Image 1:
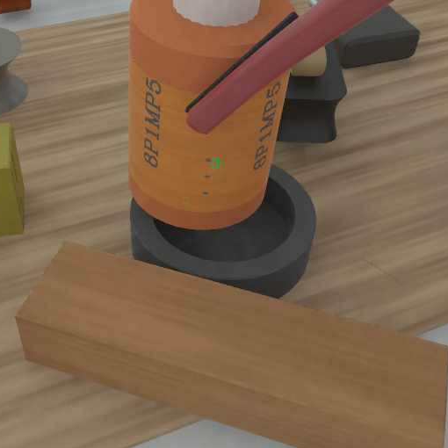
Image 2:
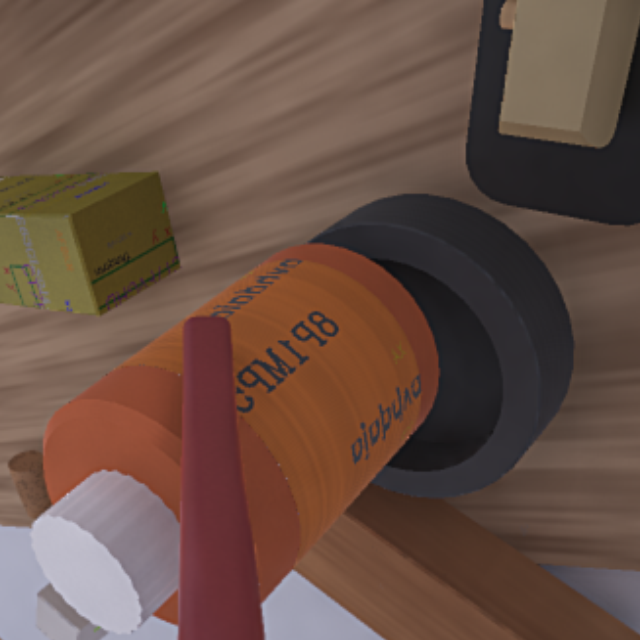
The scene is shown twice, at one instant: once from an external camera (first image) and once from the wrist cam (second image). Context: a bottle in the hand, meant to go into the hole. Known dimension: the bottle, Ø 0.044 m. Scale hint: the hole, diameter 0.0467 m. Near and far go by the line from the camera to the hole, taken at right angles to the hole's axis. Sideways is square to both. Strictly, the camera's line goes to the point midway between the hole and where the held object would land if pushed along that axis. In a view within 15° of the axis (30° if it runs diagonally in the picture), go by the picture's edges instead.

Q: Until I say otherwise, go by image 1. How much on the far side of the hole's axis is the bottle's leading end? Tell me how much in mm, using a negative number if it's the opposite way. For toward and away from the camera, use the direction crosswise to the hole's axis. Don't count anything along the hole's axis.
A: +4.7
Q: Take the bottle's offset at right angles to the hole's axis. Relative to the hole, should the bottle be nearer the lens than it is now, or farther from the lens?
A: Nearer
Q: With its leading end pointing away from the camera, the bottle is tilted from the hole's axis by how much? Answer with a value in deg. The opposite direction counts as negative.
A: +1
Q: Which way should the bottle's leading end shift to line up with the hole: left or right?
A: right
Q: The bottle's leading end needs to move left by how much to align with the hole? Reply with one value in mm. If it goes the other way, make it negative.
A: -9.1
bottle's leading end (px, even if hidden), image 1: (196, 185)
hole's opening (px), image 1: (223, 208)
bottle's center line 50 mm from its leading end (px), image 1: (211, 46)
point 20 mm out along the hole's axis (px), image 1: (227, 160)
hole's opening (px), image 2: (388, 371)
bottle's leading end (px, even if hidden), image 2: (338, 347)
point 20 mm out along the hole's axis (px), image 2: (334, 420)
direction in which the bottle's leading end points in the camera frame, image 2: [0.61, -0.55, 0.57]
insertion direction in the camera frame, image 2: [0.64, -0.53, 0.56]
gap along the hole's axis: 4.9 mm
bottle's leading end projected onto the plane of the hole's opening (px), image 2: (351, 336)
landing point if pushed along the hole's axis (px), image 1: (196, 197)
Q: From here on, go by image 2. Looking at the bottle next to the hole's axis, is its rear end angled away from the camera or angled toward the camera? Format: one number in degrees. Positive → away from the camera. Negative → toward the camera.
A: -1
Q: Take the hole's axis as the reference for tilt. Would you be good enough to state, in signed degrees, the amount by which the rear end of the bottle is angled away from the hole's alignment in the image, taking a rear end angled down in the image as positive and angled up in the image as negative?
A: +2°
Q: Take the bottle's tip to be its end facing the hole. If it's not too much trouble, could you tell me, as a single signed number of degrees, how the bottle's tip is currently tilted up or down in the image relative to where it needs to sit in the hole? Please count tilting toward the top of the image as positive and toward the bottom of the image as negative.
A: +2°
